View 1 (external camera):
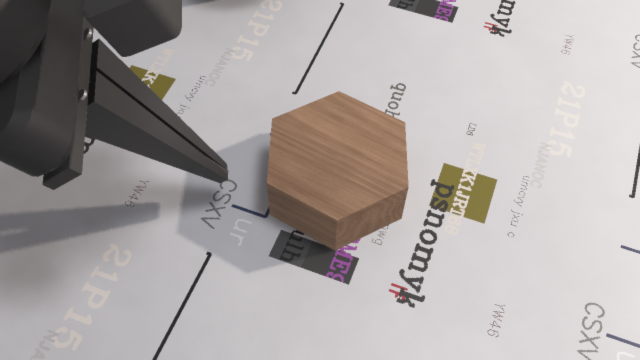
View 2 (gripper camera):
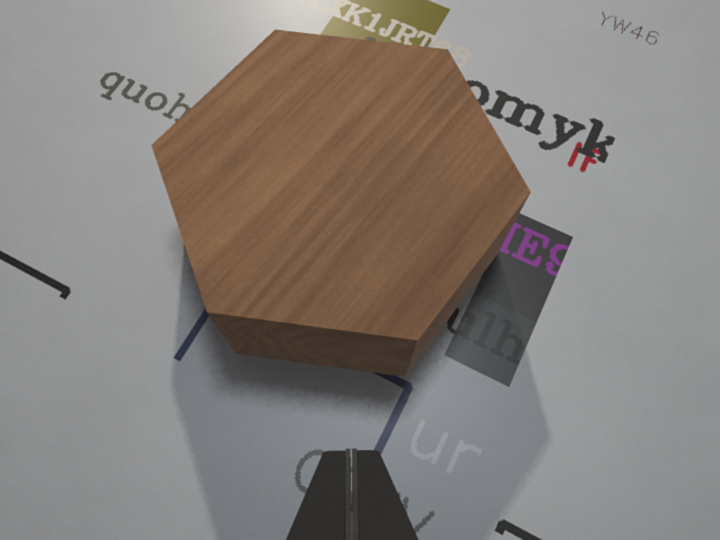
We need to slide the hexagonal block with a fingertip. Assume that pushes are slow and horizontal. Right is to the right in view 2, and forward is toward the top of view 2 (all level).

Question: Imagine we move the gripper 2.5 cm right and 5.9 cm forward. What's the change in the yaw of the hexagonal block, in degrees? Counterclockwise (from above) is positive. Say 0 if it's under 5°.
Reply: 38
